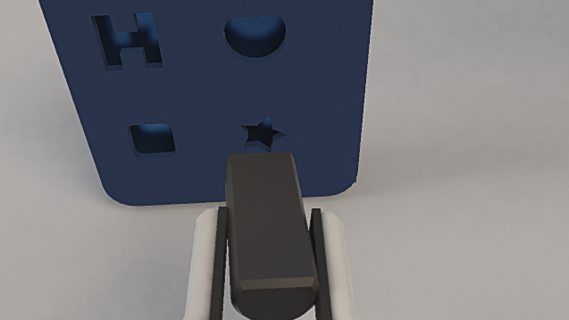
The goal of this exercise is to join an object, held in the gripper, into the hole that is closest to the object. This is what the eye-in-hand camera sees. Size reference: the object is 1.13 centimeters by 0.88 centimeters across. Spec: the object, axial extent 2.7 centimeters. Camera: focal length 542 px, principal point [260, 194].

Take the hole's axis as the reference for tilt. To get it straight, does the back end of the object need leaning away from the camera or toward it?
Away from the camera
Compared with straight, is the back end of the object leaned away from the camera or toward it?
Toward the camera
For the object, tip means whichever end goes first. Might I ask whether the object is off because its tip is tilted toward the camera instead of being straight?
No
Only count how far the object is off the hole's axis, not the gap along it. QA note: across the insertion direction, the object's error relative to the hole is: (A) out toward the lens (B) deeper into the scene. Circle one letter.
B
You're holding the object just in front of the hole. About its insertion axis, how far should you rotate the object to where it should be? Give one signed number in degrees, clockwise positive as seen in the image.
-5°
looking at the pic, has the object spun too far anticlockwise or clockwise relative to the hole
clockwise
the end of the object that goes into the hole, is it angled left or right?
left
